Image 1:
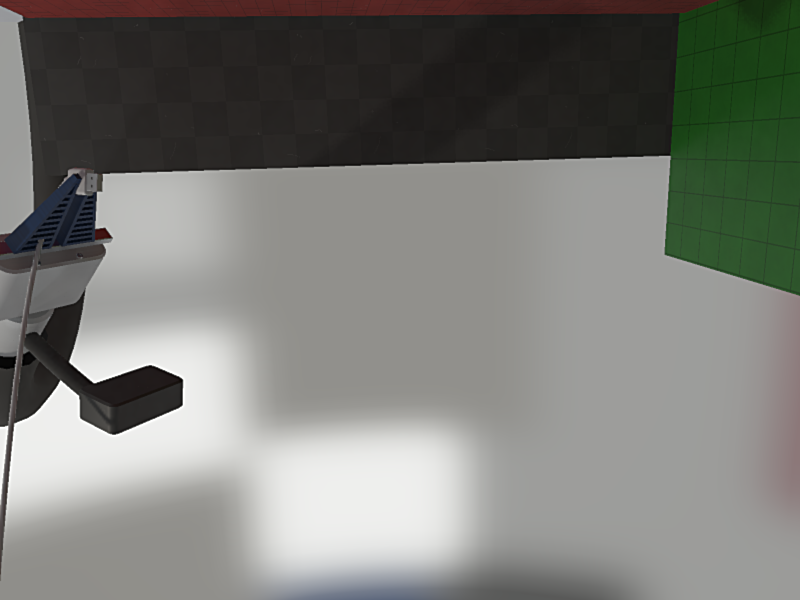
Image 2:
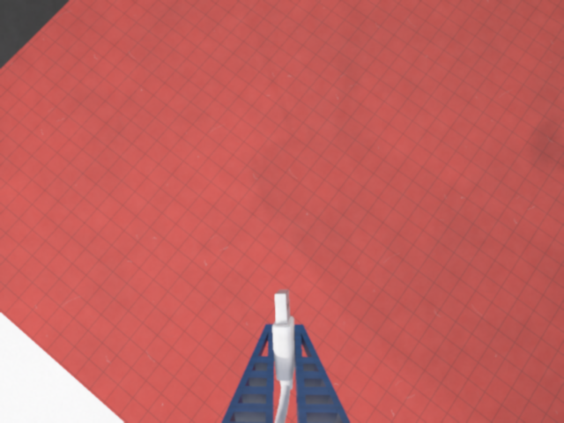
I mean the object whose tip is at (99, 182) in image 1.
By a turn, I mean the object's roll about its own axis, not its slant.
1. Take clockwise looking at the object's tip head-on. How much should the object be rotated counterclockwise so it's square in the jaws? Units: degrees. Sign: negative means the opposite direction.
9
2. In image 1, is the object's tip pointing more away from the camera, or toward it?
toward
